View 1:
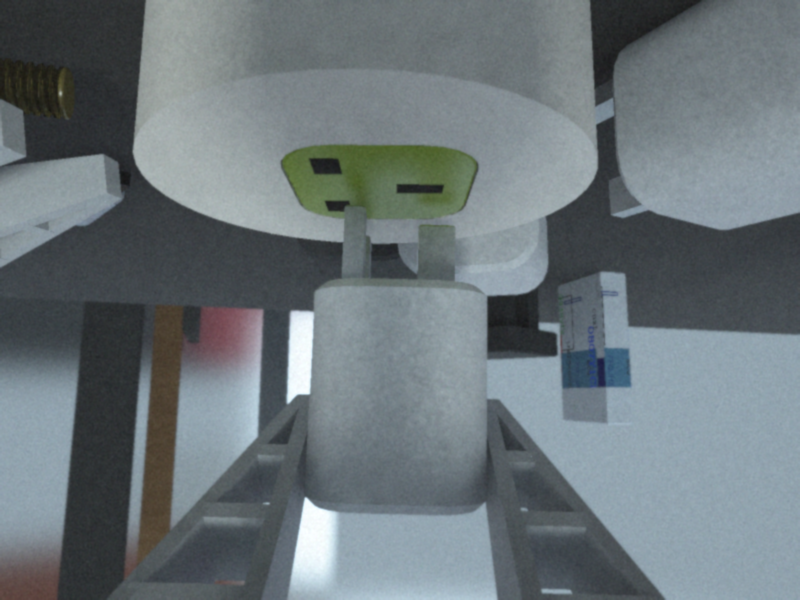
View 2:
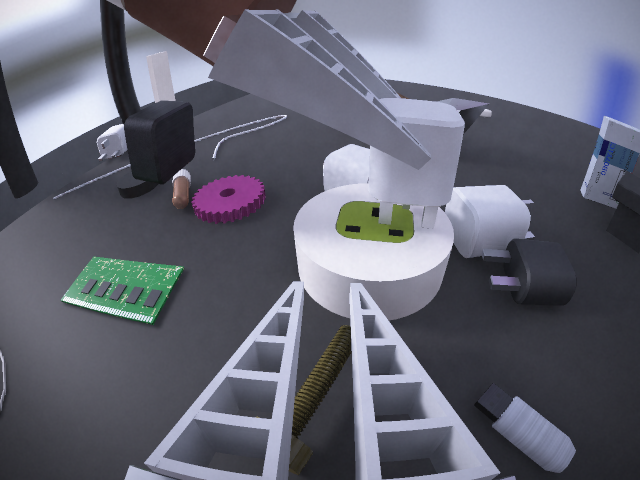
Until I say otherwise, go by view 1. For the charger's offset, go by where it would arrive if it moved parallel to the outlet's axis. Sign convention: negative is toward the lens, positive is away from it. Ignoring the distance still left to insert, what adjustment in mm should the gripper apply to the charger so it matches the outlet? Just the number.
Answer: -16

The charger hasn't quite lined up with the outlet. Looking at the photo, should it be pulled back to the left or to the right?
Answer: It should be pulled back to the left.
